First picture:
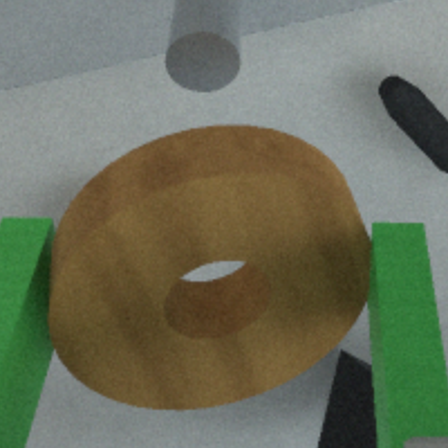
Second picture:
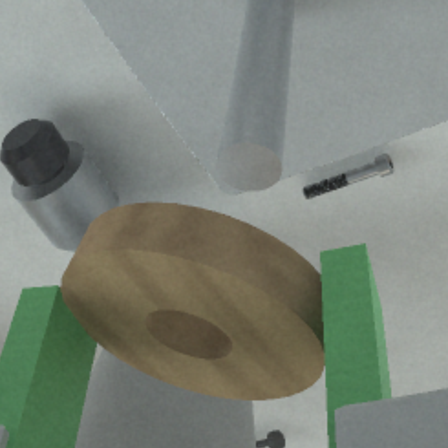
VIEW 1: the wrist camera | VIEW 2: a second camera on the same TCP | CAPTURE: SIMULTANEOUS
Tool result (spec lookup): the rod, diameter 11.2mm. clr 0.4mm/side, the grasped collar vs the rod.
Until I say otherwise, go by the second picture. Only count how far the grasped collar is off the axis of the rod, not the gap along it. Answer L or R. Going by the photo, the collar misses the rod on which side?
L
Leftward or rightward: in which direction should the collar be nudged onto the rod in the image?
Rightward
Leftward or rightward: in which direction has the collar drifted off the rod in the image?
Leftward
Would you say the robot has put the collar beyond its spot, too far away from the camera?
No
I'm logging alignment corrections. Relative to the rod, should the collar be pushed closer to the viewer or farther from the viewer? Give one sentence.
It should be pushed farther from the viewer.
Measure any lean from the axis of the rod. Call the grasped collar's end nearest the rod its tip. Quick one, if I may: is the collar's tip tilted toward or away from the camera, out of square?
Toward
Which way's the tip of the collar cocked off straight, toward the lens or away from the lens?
Toward
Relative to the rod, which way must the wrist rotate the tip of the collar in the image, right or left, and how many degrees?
Left, 9.4 degrees
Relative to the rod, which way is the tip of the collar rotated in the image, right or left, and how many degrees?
Right, 9.4 degrees
